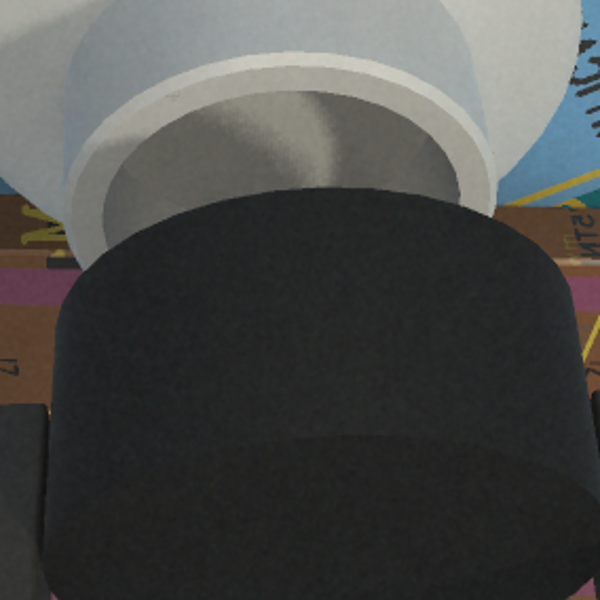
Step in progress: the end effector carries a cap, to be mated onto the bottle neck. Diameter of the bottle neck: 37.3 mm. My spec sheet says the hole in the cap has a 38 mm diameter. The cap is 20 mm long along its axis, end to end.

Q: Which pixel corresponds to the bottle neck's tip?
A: [283, 219]
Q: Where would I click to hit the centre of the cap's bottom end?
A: [317, 339]
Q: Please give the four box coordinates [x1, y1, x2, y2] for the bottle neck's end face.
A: [71, 66, 490, 343]
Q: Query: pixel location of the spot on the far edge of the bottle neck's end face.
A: [297, 342]
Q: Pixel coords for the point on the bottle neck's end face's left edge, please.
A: [74, 241]
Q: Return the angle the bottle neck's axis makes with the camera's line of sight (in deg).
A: 49.2 deg
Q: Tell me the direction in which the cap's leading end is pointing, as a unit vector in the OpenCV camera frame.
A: [-0.06, -0.83, 0.55]
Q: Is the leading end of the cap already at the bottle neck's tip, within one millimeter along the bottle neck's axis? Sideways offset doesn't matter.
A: no
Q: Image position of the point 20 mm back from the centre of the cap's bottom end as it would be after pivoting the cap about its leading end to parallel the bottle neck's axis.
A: [340, 553]
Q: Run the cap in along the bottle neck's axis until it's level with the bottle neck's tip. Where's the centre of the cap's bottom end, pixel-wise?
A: [306, 244]
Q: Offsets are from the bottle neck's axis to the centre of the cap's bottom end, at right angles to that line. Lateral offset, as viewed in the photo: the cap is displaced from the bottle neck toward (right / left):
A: Right
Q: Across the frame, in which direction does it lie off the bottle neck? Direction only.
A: right
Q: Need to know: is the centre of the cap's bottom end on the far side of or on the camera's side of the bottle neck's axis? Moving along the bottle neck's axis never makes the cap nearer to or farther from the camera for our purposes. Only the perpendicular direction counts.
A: far side
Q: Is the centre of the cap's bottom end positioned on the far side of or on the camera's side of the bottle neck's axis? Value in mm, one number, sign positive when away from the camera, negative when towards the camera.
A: 3.6
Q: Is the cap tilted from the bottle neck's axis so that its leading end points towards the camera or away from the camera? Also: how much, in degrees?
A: towards, 5.1 deg
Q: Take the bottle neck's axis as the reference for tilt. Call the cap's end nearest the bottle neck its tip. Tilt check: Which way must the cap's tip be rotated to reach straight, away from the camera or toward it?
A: The tip must be rotated 5.1° away from the camera.
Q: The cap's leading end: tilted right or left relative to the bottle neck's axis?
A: right
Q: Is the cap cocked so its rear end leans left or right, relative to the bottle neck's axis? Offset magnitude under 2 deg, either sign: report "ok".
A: left
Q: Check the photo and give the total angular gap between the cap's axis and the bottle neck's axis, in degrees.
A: 5.8 deg
